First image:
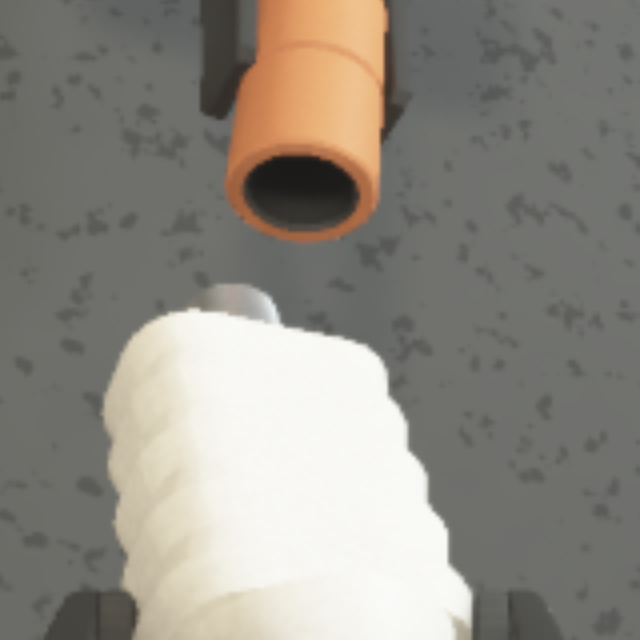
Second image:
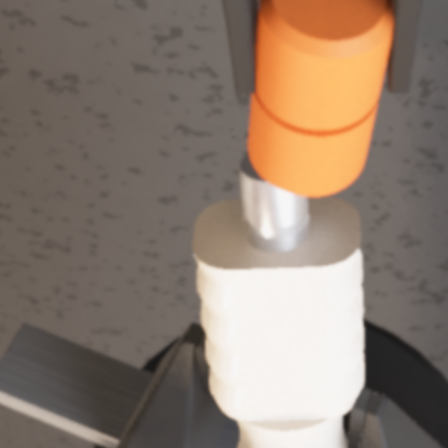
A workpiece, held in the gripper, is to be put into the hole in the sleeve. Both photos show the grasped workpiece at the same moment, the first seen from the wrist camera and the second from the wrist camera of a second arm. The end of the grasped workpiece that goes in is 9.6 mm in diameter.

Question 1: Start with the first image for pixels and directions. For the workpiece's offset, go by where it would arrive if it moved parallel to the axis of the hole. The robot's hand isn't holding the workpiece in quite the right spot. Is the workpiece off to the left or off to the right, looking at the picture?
It's off to the left.
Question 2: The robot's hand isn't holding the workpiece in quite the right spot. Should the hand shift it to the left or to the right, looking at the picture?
It should shift it to the right.
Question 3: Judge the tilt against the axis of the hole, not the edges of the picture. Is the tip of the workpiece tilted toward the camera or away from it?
away
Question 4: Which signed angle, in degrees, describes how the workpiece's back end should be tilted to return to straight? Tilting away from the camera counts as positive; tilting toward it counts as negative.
+18°
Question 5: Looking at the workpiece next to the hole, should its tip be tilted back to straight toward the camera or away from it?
Its tip should be tilted back toward the camera.
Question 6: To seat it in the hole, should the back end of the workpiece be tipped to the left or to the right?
left
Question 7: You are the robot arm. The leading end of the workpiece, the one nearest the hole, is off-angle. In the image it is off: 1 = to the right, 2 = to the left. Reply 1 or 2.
2
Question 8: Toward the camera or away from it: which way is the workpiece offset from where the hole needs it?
Away
